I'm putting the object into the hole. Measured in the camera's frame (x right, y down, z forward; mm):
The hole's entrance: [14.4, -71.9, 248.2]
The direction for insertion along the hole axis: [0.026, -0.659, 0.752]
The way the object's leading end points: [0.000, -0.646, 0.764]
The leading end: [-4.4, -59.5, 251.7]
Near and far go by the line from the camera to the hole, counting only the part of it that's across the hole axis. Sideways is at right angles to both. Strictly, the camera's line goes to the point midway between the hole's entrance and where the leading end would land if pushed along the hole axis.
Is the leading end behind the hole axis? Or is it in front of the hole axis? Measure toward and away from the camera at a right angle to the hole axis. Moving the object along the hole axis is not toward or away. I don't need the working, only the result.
Behind

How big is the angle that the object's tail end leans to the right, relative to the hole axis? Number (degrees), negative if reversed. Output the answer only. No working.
1

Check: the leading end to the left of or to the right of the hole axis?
Left

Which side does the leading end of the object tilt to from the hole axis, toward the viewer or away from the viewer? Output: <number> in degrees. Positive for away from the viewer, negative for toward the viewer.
1
